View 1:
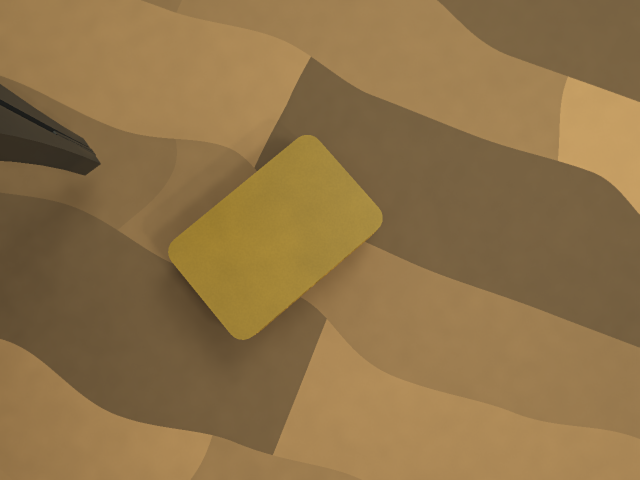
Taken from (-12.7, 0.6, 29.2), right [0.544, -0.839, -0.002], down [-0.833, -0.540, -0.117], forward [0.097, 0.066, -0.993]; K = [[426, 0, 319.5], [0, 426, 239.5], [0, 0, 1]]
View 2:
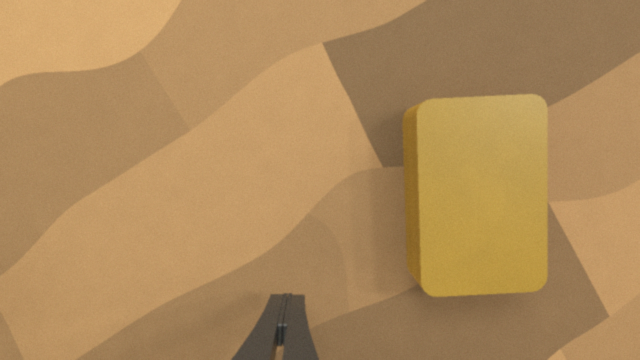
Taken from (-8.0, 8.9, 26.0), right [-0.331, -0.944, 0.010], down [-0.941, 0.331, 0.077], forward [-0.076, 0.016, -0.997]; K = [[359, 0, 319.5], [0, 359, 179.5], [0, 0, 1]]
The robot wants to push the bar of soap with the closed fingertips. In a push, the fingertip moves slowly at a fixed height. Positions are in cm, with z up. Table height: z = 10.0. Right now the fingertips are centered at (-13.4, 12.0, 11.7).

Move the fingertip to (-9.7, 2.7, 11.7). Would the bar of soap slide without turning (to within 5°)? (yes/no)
no
